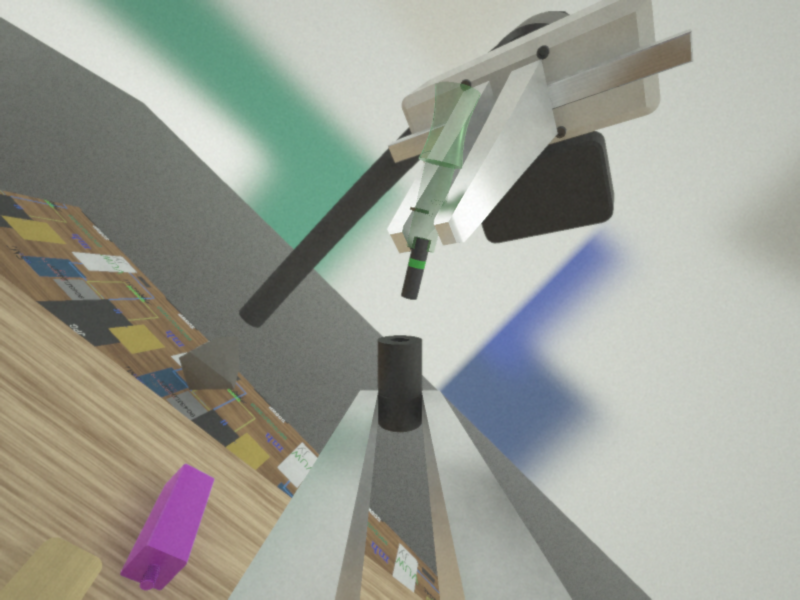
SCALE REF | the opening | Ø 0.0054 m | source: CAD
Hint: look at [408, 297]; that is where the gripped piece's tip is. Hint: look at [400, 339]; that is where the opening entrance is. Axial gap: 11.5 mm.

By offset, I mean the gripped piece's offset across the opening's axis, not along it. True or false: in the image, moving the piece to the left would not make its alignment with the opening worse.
True

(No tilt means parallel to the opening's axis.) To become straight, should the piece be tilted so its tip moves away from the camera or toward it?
It should be tilted so its tip moves toward the camera.

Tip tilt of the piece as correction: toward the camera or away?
As correction, the tip should be tilted 7° toward the camera.

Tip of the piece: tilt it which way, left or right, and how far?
13° to the right

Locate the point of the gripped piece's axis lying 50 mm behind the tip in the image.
[454, 103]

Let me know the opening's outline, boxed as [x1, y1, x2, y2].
[390, 337, 409, 341]

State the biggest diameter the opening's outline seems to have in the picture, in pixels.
19 px

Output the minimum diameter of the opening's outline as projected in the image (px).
4 px

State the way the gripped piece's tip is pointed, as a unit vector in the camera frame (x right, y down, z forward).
[-0.22, 0.95, 0.23]

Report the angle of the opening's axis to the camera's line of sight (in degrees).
78 degrees

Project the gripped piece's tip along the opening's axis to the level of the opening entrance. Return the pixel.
[408, 338]

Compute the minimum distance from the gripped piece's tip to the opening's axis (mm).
2.6 mm
